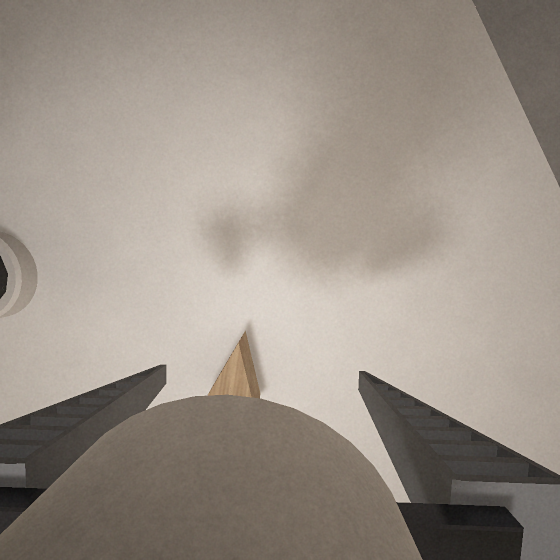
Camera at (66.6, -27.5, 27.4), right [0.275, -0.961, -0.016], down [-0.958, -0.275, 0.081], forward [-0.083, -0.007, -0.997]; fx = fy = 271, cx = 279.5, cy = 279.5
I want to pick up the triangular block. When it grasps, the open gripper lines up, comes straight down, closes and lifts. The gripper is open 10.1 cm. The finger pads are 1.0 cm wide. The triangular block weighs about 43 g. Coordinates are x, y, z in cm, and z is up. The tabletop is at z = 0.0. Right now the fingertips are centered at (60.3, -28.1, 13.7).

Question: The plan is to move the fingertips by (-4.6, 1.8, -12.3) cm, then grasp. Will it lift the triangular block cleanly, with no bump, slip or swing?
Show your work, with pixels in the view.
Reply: Open fingertips: (191, 359) and (293, 362)
Their height above the table: 1.4 cm
Way in: clear.
The fingers overlap it by 2.9 cm from their tips.
Width at the pads: 2.7 cm
Once gripped, the pads press on it about 20° from head-on.
Weight: about 43 g
Center of mass: (235, 379), 1.6 cm horizontally from the middle of where it's gripped
The pads can hold that.
Answer: Yes
